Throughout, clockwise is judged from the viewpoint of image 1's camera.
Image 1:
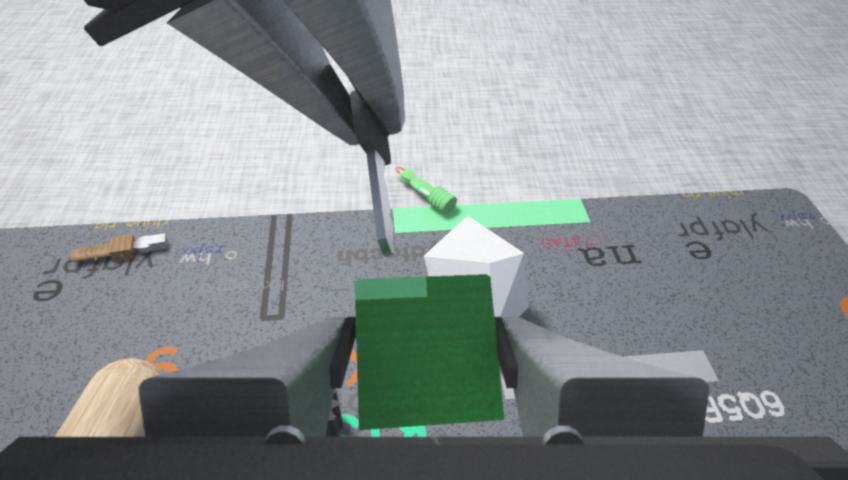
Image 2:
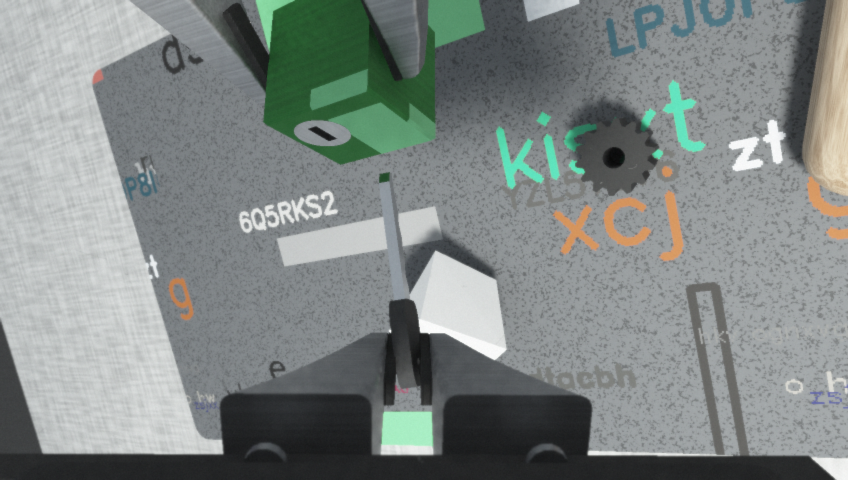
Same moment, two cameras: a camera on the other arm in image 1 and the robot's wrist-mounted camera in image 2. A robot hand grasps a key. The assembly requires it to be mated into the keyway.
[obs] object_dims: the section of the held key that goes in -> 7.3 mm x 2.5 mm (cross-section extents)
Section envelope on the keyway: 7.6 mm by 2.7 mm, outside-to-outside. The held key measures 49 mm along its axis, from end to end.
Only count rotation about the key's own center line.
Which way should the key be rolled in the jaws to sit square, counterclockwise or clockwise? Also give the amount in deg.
9° counterclockwise
